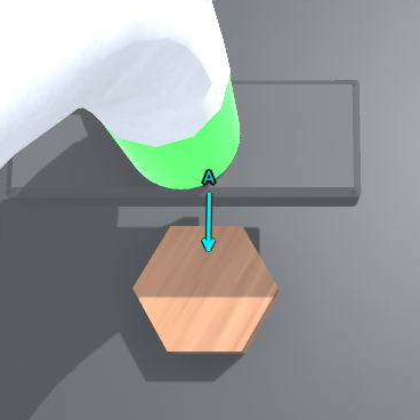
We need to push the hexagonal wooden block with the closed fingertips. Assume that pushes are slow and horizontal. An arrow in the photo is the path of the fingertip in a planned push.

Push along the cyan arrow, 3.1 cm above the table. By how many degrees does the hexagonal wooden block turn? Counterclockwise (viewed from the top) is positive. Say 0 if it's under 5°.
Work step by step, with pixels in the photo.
The push goes from (209, 193) to (208, 249).
In the photo, it goes mostly down.
The center of mass is at (209, 292).
The push's line passes through the center of mass.
Pushing down, through the center of mass, slides it with almost no turn.
Answer: 0
